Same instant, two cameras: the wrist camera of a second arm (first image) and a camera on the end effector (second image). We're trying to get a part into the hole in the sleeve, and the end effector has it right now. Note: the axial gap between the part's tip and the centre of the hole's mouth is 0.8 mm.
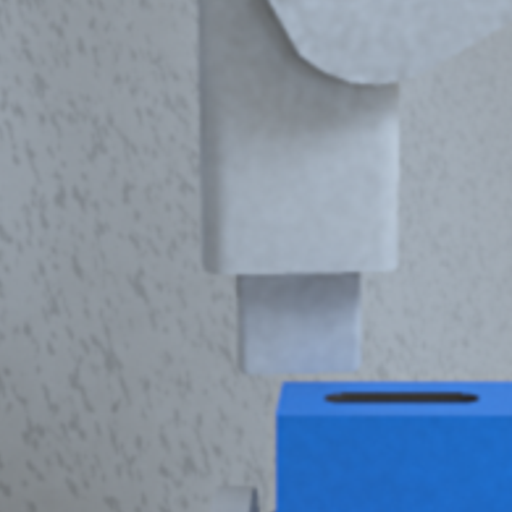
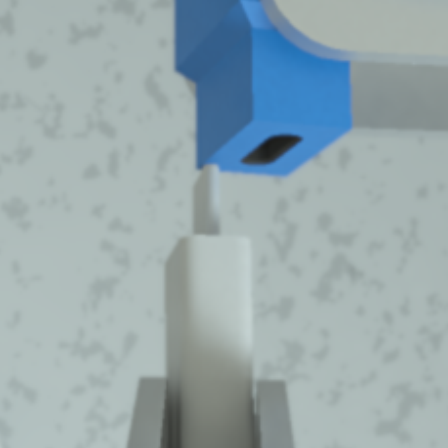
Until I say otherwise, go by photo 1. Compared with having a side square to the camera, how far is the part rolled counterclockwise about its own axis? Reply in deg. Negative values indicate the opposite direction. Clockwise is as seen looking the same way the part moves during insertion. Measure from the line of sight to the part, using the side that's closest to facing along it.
+6
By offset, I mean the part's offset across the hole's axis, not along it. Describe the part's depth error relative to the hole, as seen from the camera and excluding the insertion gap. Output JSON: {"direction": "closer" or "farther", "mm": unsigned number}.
{"direction": "farther", "mm": 4}
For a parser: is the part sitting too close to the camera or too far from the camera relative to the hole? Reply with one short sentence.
It is too far from the camera.
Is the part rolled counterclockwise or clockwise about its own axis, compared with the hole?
Counterclockwise
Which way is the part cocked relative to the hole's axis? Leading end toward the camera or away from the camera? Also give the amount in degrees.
0 degrees
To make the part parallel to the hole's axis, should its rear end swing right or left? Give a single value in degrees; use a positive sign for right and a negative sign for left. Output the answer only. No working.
0
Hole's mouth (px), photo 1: [401, 398]
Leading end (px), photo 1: [299, 371]
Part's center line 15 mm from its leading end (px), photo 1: [298, 134]
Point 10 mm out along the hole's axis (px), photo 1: [401, 237]
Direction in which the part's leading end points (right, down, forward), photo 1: [-0.01, 0.98, 0.21]
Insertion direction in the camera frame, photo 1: [0.00, 0.98, 0.21]
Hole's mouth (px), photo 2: [270, 150]
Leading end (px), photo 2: [205, 176]
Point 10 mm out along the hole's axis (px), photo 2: [273, 265]
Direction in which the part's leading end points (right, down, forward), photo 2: [-0.01, -0.97, 0.25]
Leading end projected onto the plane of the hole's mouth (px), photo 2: [205, 167]
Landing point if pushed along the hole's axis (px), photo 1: [299, 383]
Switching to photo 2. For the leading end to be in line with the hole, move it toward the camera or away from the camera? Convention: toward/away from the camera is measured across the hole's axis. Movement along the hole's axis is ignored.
Toward
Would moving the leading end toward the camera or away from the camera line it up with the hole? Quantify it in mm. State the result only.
Toward, 5 mm
